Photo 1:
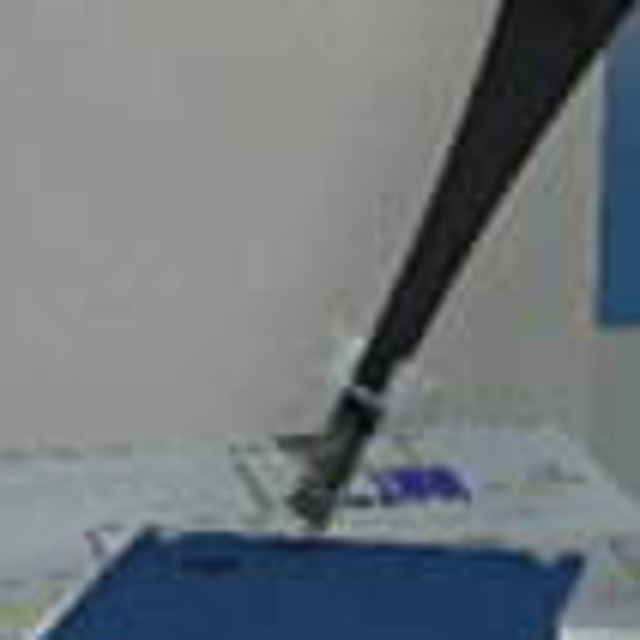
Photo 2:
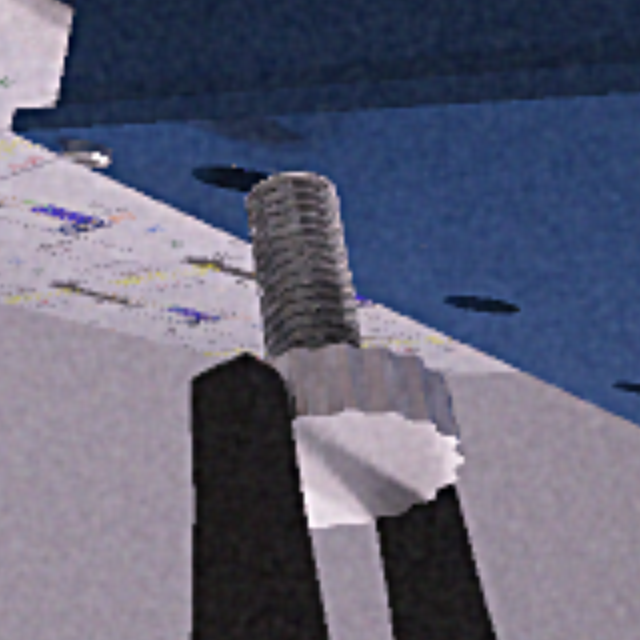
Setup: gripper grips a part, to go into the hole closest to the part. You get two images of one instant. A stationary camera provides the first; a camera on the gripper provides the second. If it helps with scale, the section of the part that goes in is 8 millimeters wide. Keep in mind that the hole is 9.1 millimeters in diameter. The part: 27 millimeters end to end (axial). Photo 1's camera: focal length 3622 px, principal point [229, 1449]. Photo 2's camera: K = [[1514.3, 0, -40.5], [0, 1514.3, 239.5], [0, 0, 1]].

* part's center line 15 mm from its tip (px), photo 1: [349, 431]
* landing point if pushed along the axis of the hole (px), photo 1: [303, 552]
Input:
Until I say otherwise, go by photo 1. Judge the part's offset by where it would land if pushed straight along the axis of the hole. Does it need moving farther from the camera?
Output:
No.
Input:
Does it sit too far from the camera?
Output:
Yes.
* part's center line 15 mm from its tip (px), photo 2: [313, 341]
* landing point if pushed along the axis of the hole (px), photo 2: [298, 147]
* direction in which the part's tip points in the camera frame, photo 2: [0.00, -0.80, 0.59]
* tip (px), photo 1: [303, 522]
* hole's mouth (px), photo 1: [209, 564]
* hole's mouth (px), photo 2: [237, 179]
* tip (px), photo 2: [290, 196]
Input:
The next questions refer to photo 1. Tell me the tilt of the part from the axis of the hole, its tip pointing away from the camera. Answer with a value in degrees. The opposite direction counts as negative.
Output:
-6
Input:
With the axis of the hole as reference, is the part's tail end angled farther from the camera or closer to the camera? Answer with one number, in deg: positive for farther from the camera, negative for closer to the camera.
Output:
6
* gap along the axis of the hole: 5 mm
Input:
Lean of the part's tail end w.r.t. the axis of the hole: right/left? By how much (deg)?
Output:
27 degrees right
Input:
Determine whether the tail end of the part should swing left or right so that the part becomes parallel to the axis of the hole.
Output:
left
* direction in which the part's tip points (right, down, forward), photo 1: [-0.45, 0.81, 0.37]
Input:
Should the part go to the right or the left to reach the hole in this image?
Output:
The left
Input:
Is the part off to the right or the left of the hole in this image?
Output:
The right
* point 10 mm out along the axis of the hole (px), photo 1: [208, 497]
